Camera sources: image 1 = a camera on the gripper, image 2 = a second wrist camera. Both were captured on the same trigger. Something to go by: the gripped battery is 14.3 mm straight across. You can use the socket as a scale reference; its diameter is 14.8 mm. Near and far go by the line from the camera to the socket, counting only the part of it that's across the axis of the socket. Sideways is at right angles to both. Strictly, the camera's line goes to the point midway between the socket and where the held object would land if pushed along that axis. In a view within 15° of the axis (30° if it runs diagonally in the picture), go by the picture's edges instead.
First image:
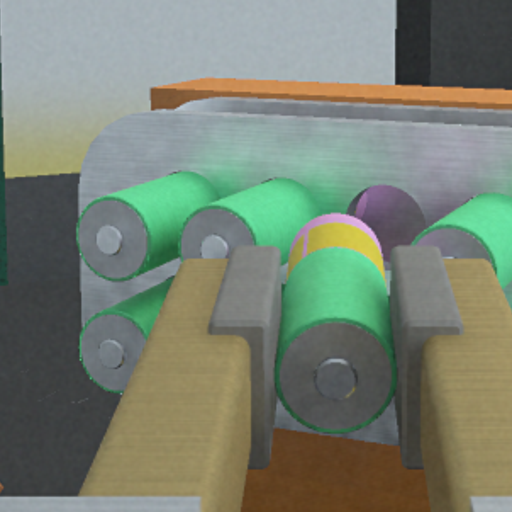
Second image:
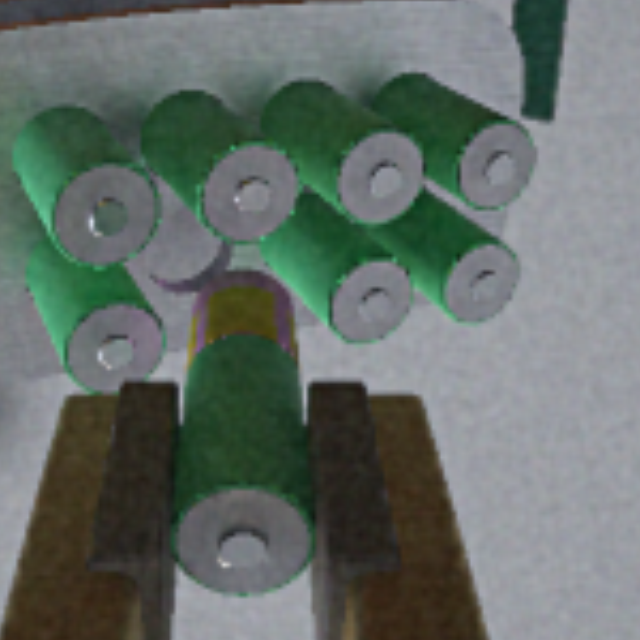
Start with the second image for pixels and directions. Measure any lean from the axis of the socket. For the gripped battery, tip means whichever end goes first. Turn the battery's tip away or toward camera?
toward
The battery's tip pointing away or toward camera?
away
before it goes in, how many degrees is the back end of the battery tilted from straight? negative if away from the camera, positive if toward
+14.3°
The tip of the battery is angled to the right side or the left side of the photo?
It is angled to the right side.
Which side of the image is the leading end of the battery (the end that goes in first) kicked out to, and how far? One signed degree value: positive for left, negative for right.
-16.1°
